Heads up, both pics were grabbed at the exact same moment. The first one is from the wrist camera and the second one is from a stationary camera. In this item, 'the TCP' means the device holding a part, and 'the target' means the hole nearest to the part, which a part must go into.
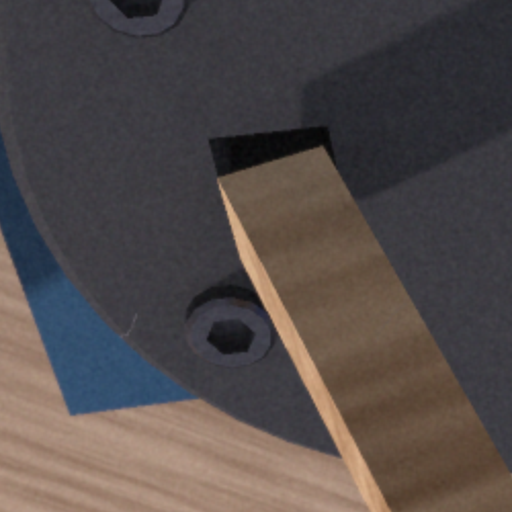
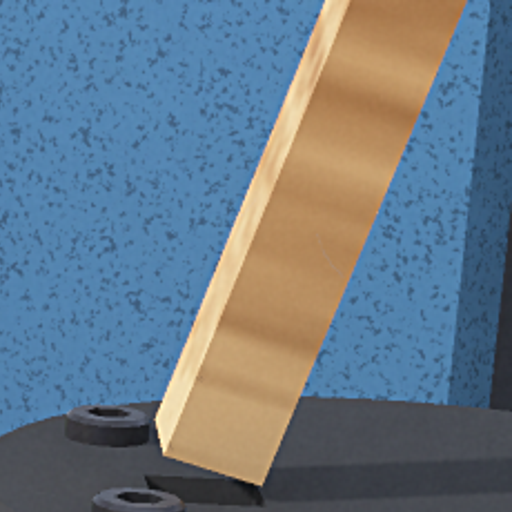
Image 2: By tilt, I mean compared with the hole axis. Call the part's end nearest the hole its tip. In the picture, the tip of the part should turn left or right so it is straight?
right
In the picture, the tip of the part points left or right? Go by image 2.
left
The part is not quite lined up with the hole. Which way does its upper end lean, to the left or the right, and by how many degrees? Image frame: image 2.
To the right, 16.3°
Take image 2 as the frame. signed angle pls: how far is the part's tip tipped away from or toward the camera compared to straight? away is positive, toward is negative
+5.7°
